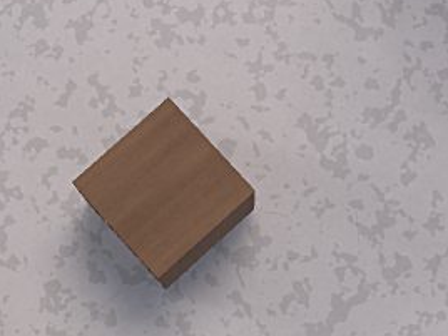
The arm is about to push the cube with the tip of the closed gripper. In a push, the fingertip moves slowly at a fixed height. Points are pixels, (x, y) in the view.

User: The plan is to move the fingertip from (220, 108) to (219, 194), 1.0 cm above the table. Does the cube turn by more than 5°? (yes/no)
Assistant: yes
